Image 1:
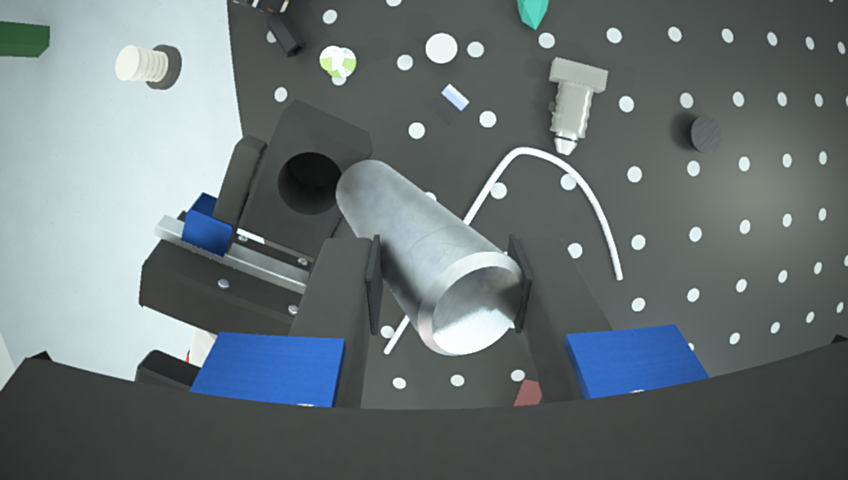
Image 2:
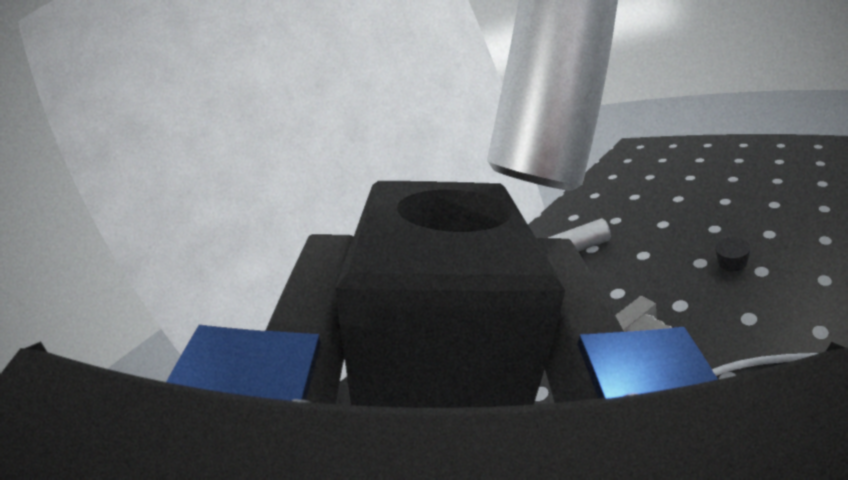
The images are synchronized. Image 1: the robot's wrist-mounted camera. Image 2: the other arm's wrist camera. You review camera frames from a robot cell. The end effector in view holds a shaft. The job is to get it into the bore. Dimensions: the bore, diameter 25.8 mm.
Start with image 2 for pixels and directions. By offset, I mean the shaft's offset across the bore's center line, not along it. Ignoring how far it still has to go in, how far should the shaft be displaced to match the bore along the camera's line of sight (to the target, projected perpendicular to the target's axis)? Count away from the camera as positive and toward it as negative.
-12.2 mm
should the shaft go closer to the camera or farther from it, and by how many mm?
closer to the camera, 12.2 mm
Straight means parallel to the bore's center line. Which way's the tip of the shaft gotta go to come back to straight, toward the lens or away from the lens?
Away
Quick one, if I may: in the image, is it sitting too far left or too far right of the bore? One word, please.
right
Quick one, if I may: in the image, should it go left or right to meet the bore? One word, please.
left
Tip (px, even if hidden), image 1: (367, 190)
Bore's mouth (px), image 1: (310, 184)
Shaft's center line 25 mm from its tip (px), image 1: (387, 212)
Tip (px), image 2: (532, 179)
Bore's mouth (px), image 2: (453, 207)
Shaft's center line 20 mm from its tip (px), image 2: (550, 100)
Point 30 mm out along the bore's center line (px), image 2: (460, 72)
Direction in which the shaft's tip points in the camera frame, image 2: [-0.19, 0.94, 0.30]
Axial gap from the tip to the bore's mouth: 4.9 mm
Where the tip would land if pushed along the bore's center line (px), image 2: (530, 197)
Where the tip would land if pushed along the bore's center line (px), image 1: (366, 186)
